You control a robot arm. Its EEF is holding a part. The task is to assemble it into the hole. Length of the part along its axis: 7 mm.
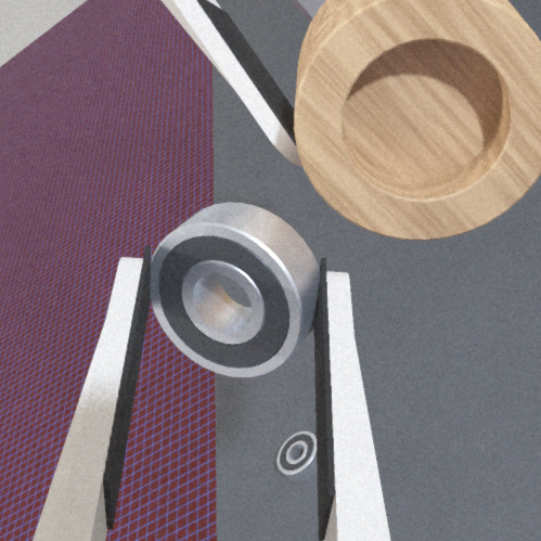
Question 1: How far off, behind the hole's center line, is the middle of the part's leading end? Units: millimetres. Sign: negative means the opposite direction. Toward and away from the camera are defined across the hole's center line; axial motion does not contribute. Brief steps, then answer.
Leading end at [246, 279], hole at [426, 123]
Gap along the axis ≈ 12.6 mm
Pushed straight in, it lands at [252, 238]
Its miss has a component of 107.5 px away from the viewer
Scale that way ≈ 6.29 px/mm
Offset = 107.5 / 6.29 = 17.1 mm
Final answer: 17.1

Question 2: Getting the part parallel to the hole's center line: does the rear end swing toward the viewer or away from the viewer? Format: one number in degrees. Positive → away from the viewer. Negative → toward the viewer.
3

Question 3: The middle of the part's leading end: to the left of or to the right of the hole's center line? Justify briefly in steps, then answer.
Leading end at [246, 279], hole at [426, 123]
Gap along the axis ≈ 12.6 mm
Pushed straight in, it lands at [252, 238]
Its miss has a component of 177.6 px to the left
Scale that way ≈ 6.86 px/mm
Offset = 177.6 / 6.86 = 25.9 mm
Final answer: left

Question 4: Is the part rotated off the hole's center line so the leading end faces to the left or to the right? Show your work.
Leading end at [246, 279]
10 mm back along its center line: [212, 312]
If it were straight, that would be at [240, 318]
The difference has a component of 28.2 px to the left
At about 7.68 px/mm, that's 28.2 / 7.68 = 3.7 mm
Its rear end leans asin(3.7 / 10) = 22° that way, so its leading end points to the right
Final answer: right
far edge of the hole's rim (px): [425, 199]
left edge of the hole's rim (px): [342, 127]
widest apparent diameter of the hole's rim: 170 px
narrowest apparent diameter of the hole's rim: 156 px
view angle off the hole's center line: 21 degrees
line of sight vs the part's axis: 38 degrees
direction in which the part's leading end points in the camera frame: [0.40, -0.40, 0.82]
